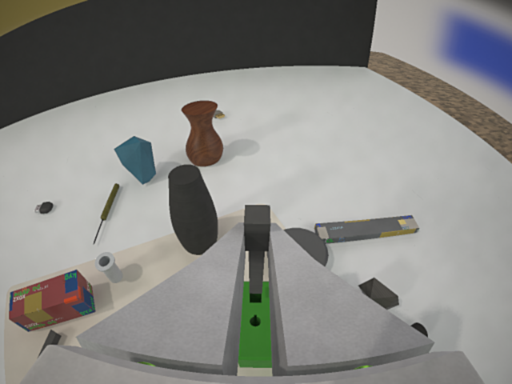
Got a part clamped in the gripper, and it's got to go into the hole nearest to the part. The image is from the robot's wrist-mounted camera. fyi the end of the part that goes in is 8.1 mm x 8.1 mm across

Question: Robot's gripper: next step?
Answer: It's lined up and straight, so push it straight in.
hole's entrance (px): (255, 297)
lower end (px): (255, 287)
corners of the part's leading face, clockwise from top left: (249, 282), (262, 282), (262, 293), (249, 293)
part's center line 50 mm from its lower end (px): (256, 241)
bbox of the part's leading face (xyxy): [249, 282, 262, 293]
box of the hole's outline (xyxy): [249, 291, 261, 302]
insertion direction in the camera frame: [-0.01, 0.74, 0.67]
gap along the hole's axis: 15 mm
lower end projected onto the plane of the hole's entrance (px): (255, 297)
